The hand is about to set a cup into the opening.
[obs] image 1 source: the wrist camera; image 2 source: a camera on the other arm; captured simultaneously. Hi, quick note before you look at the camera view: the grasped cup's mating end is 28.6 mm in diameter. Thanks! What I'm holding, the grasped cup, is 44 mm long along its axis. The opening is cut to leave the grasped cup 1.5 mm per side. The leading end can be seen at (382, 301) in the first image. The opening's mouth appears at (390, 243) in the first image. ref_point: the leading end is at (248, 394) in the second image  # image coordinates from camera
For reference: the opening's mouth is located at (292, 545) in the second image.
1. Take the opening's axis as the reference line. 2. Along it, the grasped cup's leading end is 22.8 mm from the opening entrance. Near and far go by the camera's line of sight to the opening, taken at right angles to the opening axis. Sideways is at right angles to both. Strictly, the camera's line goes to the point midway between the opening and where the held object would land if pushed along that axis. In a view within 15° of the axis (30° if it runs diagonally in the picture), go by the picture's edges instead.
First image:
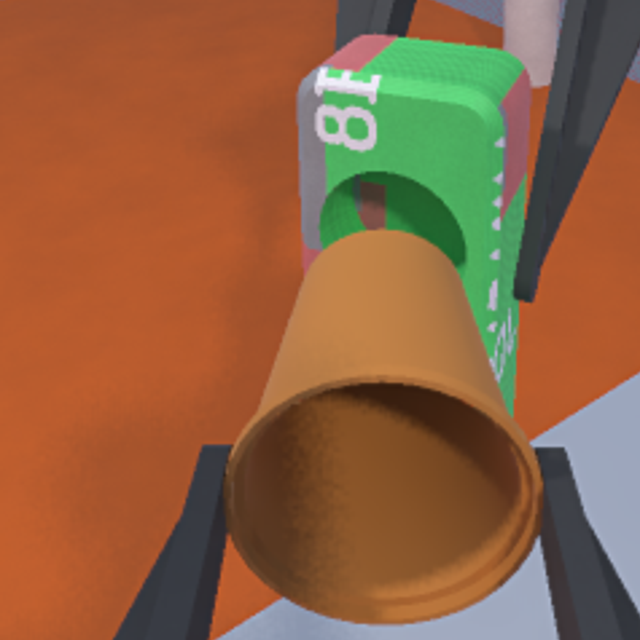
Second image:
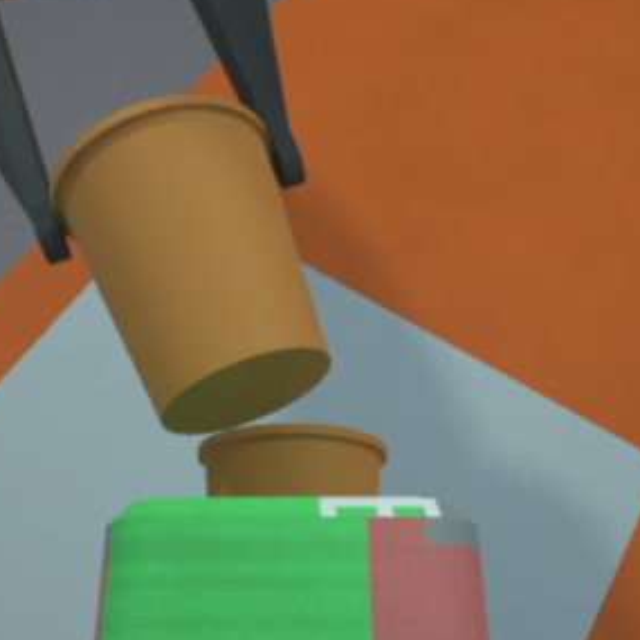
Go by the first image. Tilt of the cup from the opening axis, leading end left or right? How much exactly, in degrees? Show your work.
Leading end at (382, 301)
30 mm back along its center line: (382, 425)
If it were straight, that would be at (307, 415)
The difference has a component of 67.7 px right
At about 7.11 px/mm, that's 67.7 / 7.11 = 9.5 mm
Its back end leans asin(9.5 / 30) = 18° that way, so its leading end points left
Answer: 18 degrees left
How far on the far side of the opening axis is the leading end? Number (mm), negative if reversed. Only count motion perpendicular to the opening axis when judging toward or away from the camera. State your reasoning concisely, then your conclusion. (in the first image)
The first image: leading end at (382, 301), opening at (390, 243)
The second image: leading end at (248, 394), opening at (292, 545)
Let g be the gap along the axis, d the offset away from the first image's camera, and s the offset to the right in the first image
s ≈ 4.8 mm
In the first image it looks 8.9 mm out along the axis: 0.6 g + 0.8 d - 0.02 s = 8.9
In the second image it looks 23.0 mm out along the axis: 0.99 g - 0.14 d - 0.08 s = 23.0
Solving: g = 22.8 mm, d = -5.8 mm
Answer: -5.8
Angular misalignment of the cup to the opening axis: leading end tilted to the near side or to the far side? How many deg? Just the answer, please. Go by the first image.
11 degrees to the far side
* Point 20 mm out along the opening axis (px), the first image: (351, 298)
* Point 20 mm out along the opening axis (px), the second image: (292, 417)
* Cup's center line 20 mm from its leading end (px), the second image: (207, 290)
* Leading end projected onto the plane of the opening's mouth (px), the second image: (244, 542)
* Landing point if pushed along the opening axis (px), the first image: (424, 236)
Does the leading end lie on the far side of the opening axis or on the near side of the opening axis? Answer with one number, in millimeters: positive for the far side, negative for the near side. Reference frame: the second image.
-2.8
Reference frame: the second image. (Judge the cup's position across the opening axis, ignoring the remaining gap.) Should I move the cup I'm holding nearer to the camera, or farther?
I should move it farther.
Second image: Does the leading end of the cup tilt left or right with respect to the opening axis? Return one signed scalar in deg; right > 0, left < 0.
21
